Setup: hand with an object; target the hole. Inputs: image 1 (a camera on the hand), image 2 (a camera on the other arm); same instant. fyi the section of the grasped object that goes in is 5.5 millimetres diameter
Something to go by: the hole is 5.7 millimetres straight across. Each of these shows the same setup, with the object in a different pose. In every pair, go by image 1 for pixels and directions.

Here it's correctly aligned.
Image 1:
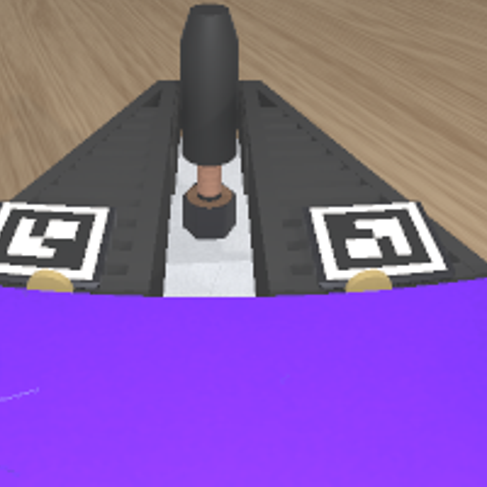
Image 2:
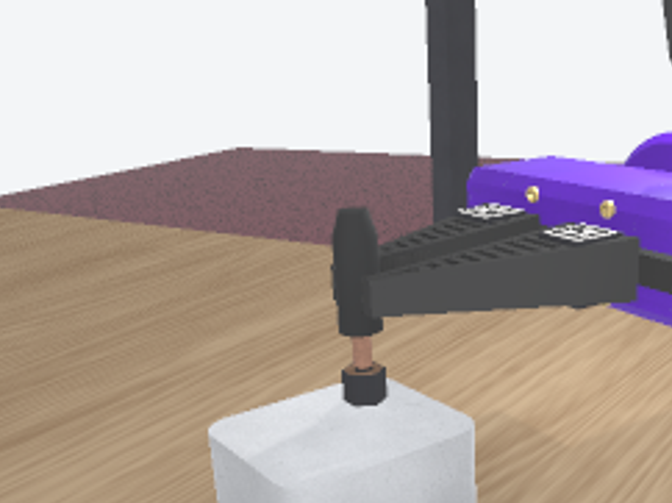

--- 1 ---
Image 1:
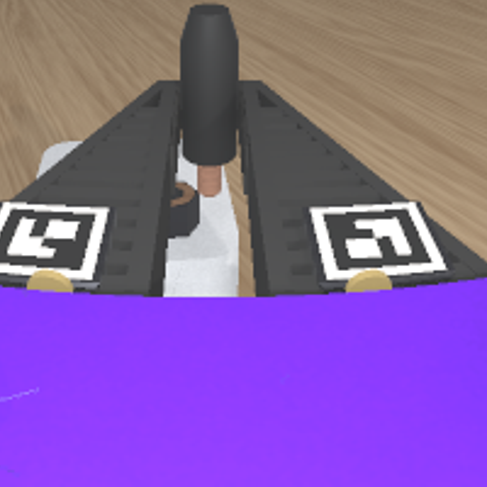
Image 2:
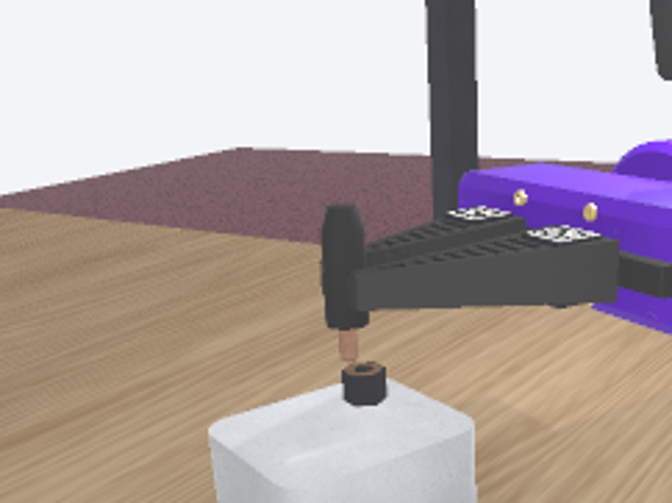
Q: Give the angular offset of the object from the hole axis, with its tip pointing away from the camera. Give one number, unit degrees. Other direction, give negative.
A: +1

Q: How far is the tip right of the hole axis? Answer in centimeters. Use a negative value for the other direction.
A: +0.9
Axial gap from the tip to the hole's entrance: 0.0 cm

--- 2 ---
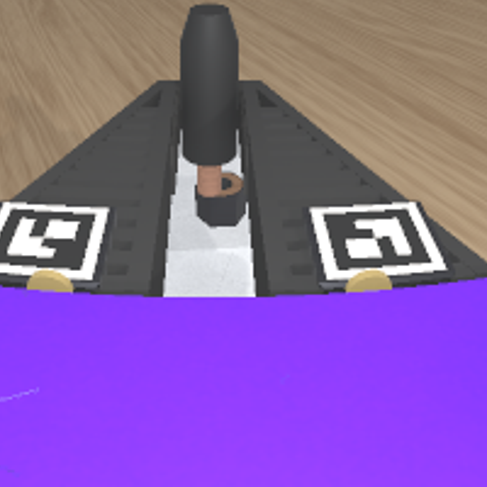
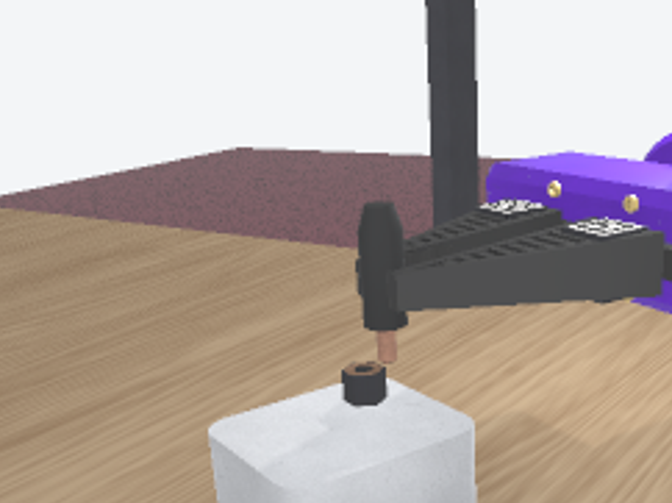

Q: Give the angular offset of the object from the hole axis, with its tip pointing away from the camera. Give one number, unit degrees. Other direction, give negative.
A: 0

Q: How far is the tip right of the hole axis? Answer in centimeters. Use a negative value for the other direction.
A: -0.3
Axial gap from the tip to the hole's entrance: 0.2 cm

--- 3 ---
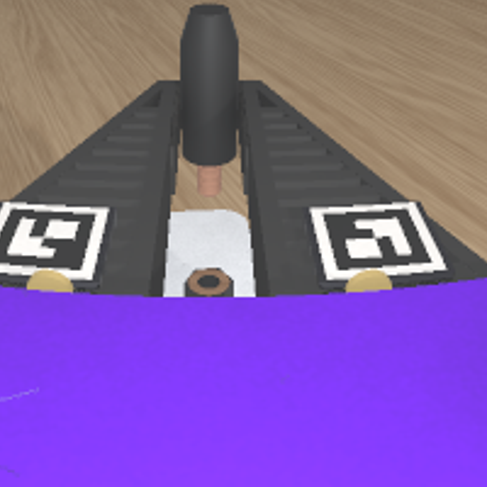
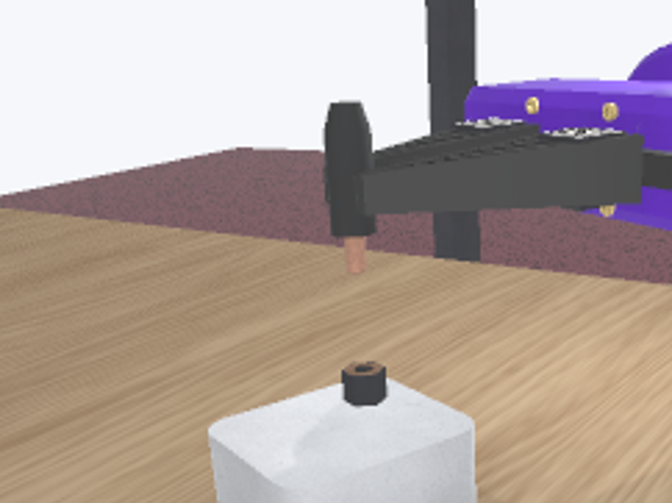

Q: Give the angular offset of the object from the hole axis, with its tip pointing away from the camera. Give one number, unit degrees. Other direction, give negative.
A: 0

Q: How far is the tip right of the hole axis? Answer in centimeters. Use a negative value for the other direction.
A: 0.0
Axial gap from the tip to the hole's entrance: 2.8 cm

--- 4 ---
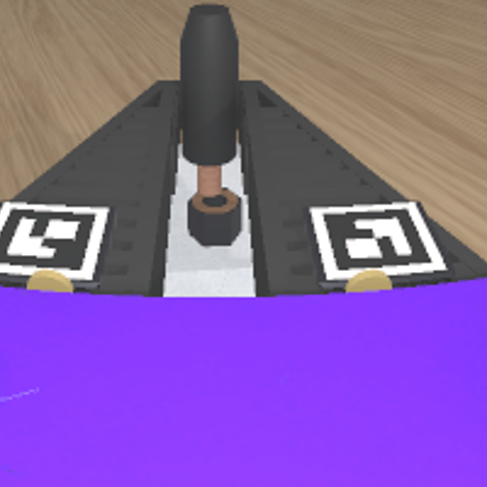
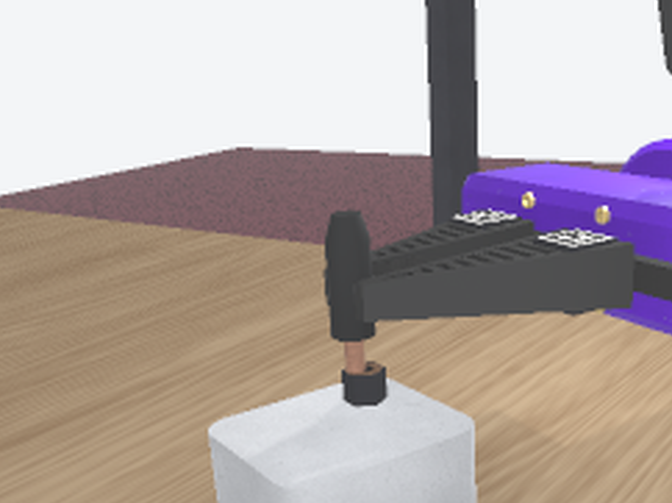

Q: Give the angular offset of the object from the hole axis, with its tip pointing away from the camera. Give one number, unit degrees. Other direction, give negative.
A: +1

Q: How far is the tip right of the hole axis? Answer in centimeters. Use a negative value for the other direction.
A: -0.1
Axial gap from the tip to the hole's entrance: 0.0 cm

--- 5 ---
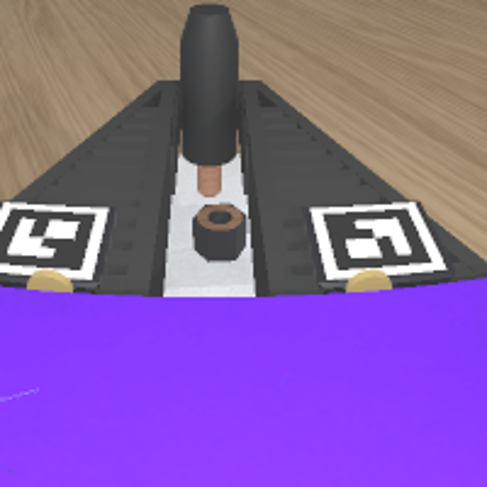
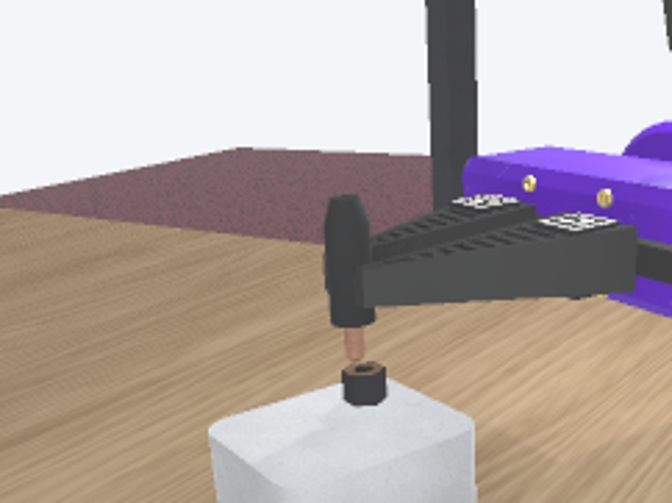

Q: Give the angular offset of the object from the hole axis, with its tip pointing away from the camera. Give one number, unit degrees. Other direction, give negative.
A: 0

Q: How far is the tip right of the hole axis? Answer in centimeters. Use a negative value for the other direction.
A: -0.3
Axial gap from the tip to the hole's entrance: 0.5 cm
